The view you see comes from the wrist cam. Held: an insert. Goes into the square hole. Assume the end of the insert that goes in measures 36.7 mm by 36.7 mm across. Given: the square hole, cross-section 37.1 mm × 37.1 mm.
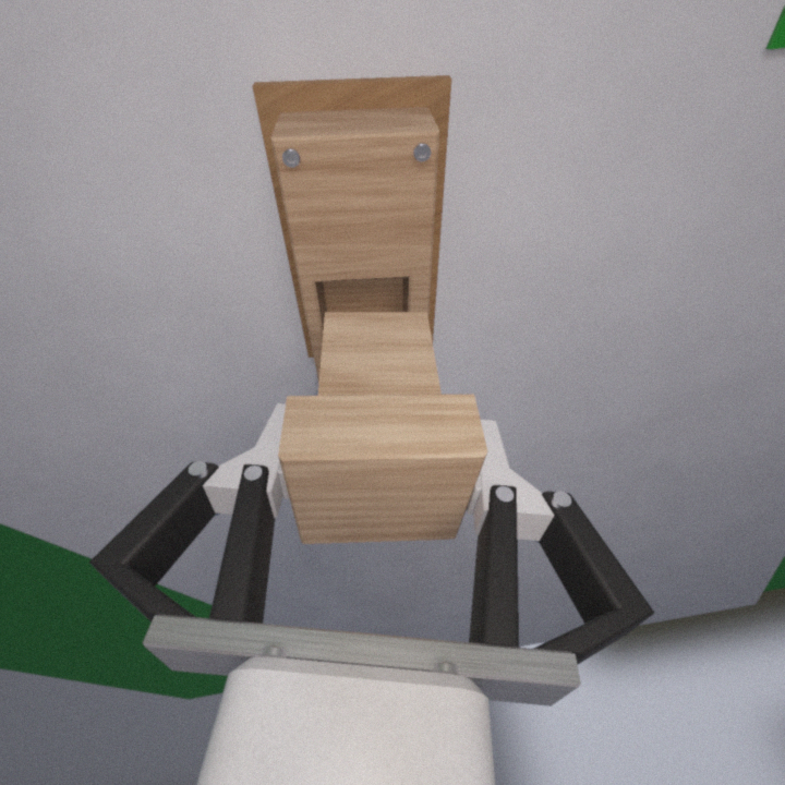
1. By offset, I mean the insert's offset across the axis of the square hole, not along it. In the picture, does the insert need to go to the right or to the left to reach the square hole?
It needs to go to the left.
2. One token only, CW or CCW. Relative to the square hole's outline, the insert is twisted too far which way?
CW
